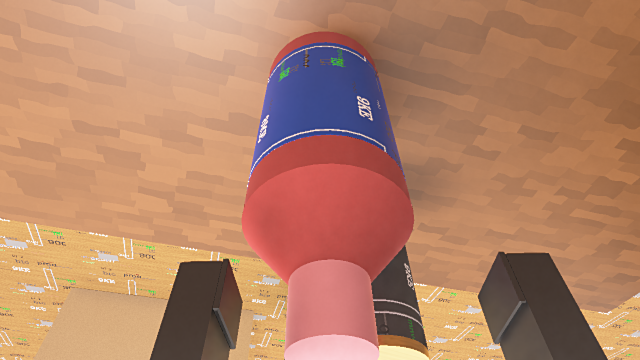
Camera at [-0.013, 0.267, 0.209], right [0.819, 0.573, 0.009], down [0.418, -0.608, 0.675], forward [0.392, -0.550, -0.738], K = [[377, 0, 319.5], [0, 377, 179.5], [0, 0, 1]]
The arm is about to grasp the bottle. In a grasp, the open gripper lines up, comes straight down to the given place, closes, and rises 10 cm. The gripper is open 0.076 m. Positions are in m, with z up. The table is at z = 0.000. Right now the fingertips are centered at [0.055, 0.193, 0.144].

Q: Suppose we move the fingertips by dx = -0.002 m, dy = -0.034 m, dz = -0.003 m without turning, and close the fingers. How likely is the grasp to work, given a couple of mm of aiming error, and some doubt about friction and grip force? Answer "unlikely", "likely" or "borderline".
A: borderline
